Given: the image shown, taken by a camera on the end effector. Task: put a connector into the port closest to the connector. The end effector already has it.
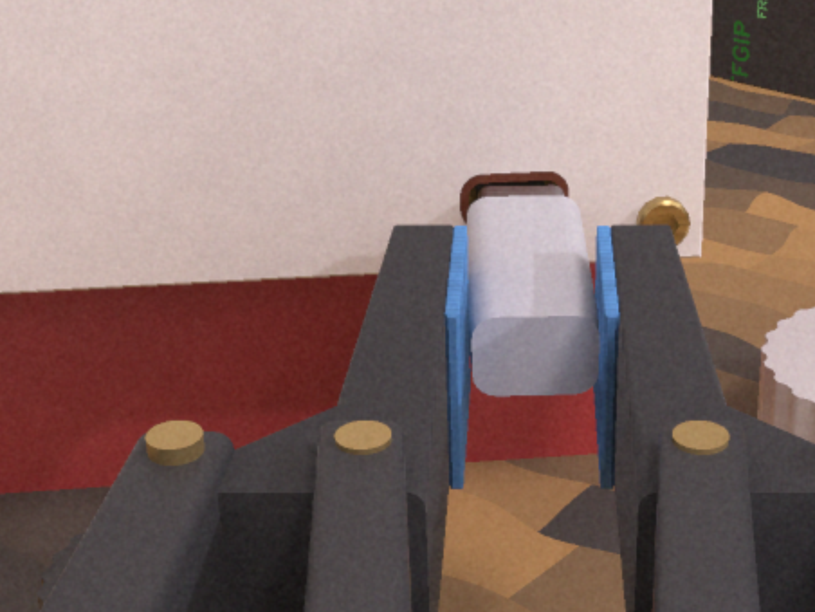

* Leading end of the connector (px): [520, 201]
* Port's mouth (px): [514, 200]
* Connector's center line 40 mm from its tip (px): [534, 349]
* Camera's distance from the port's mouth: 20.4 cm
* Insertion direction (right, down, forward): [-0.13, -0.41, 0.90]
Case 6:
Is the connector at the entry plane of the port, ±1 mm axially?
Yes
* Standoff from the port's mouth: 0.7 mm
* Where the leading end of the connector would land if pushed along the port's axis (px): [520, 200]
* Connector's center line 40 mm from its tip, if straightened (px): [568, 331]
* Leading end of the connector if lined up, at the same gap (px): [515, 202]
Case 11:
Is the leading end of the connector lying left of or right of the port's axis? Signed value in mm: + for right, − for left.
+0.7
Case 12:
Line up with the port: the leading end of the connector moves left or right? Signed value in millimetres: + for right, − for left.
-0.7
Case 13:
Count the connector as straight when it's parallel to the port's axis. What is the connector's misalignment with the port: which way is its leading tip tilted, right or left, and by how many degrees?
Right, 6 degrees
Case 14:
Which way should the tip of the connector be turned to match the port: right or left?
Left
